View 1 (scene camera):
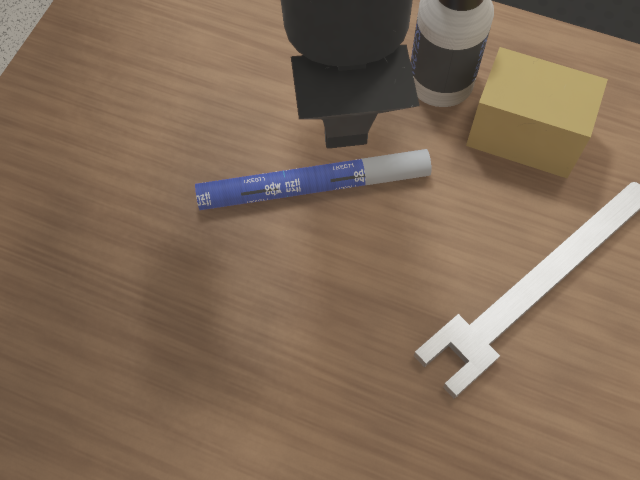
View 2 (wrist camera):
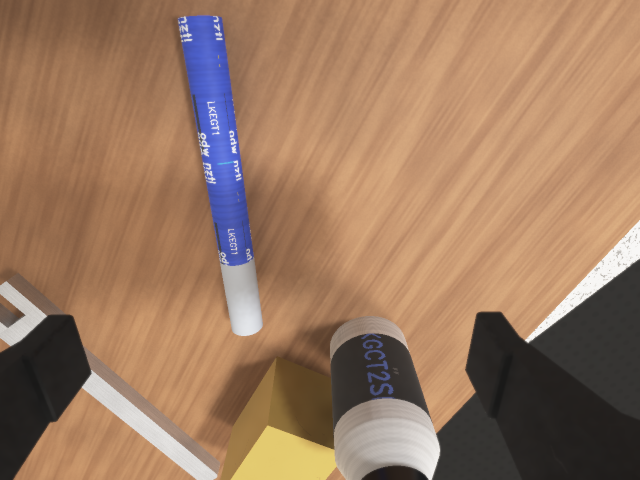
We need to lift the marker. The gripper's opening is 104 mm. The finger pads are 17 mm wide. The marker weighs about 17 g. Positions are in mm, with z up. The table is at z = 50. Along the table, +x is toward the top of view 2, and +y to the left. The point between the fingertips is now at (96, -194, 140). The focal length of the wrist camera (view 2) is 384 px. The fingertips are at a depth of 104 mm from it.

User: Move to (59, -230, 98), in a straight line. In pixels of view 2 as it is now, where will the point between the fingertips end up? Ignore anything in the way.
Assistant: (378, 348)

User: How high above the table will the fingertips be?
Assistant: 48 mm

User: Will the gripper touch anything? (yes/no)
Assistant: no
